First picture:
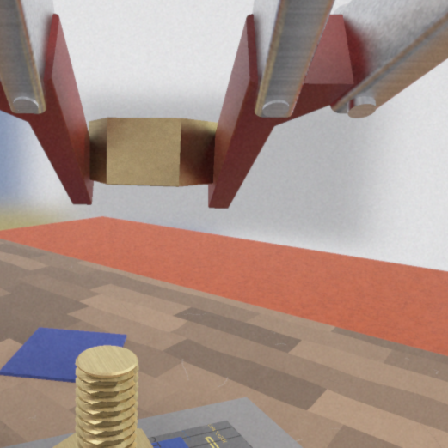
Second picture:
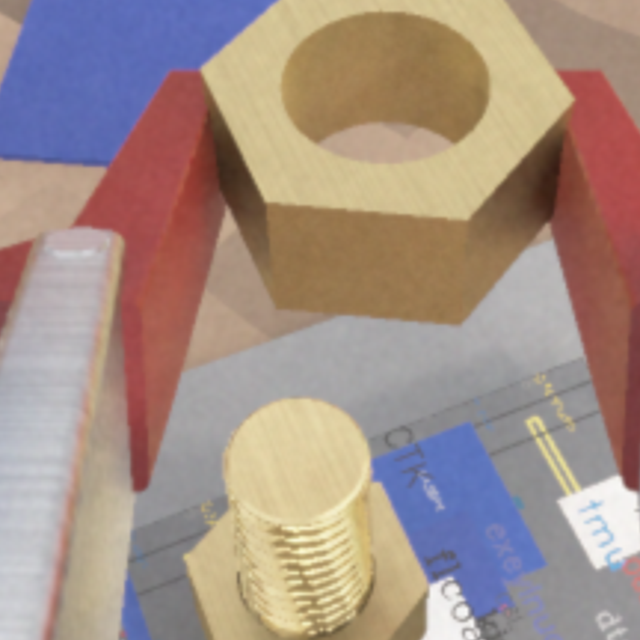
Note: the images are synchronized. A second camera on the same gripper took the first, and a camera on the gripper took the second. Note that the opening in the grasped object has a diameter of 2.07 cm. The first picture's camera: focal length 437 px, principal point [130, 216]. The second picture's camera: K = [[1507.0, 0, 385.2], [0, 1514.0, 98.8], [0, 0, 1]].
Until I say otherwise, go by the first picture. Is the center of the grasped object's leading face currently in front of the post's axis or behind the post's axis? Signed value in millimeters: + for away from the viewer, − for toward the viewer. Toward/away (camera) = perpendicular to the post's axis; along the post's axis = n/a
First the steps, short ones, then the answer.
The first picture: lower end at [150, 181], post at [107, 358]
The second picture: lower end at [385, 194], post at [296, 457]
Let g be the gap along the axis, d the offset away from the first picture's camera, and s the offset to the right in the first picture
s ≈ 11.8 mm
In the first picture it looks 48.7 mm out along the axis: 0.89 g + 0.45 d - 0.02 s = 48.7
In the second picture it looks 26.1 mm out along the axis: 0.5 g + 0.86 d - 0.05 s = 26.1
Solving: g = 55.7 mm, d = -1.3 mm
=> -1.3
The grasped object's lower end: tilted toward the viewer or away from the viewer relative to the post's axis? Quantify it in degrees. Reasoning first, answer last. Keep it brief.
If it were straight, the grasped object would be seen about 86° from end-on
It's seen about 86° from end-on
Its top leans 86 - 86 = 0°
=> 0°
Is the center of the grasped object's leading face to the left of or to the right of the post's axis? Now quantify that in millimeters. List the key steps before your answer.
Lower end at [150, 181], post at [107, 358]
Gap along the axis ≈ 55.4 mm
Pushed straight on, it lands at [145, 361]
Its miss has a component of 38.1 px to the right
Scale that way ≈ 3.23 px/mm
Offset = 38.1 / 3.23 = 11.8 mm
=> Right, 11.8 mm
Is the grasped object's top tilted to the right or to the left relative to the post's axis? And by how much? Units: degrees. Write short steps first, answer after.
Lower end at [150, 181]
10 mm back along its center line: [151, 146]
If it were straight, that would be at [151, 146]
The difference has a component of 0.0 px to the left
At about 3.49 px/mm, that's 0.0 / 3.49 = 0.0 mm
Its top leans asin(0.0 / 10) = 0° that way
=> 0°
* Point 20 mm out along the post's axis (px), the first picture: [108, 296]
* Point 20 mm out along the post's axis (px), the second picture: [289, 374]
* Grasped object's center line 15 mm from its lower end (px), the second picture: [385, 97]
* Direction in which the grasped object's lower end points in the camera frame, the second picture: [0.00, 0.68, 0.73]
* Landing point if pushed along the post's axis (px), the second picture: [385, 461]
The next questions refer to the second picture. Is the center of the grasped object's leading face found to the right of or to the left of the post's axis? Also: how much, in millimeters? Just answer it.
Right, 11.8 mm
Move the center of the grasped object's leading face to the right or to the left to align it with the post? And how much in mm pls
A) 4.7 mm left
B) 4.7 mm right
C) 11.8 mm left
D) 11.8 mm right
C
